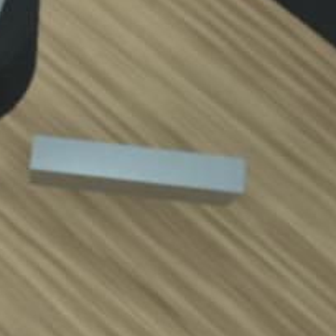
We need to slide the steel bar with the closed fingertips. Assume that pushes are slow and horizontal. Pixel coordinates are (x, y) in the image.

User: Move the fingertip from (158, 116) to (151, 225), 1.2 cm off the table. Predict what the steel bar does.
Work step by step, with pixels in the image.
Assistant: In the image, it goes mostly down.
The center of mass is at (133, 172).
The push's line passes right of the center of mass.
Pushing down, right of the center of mass, turns it clockwise.
Answer: It slides, and turns clockwise by about 45° (seen from above).
